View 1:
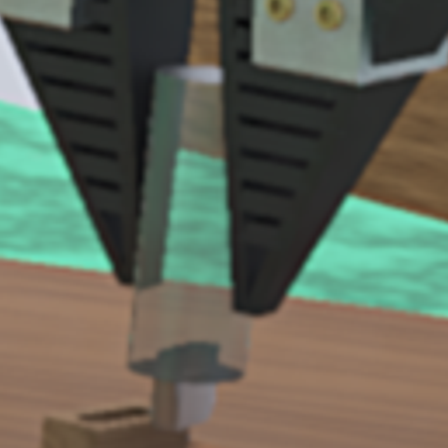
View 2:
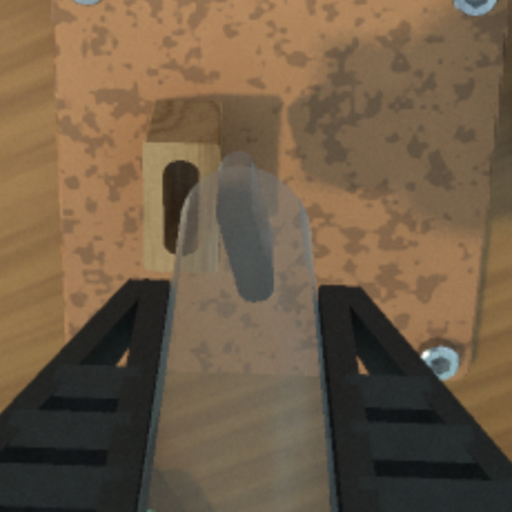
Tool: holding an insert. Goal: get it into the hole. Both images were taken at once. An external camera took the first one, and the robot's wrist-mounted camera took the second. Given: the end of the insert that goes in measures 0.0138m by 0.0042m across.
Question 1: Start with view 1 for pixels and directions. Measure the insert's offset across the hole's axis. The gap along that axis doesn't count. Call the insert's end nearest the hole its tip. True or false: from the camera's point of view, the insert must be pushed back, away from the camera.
True
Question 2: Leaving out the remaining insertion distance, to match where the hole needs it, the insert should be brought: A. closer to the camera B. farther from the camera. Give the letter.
B
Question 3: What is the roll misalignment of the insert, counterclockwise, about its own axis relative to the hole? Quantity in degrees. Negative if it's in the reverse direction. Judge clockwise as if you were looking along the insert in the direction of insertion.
+15
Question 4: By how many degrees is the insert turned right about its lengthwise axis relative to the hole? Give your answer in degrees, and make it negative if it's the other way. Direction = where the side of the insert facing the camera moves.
+15
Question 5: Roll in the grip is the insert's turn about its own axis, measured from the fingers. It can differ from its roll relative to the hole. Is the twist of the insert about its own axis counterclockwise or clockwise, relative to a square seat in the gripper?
Counterclockwise
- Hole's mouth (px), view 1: [117, 414]
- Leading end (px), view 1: [180, 423]
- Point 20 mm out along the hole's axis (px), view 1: [131, 267]
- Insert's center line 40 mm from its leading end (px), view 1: [211, 126]
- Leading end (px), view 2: [246, 191]
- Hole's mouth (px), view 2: [181, 208]
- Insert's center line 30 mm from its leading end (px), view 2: [240, 426]
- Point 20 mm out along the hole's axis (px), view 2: [160, 348]
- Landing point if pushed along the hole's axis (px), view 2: [246, 190]
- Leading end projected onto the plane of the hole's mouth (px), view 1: [180, 424]
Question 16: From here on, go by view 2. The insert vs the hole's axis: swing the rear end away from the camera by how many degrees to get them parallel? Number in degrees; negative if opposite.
+1
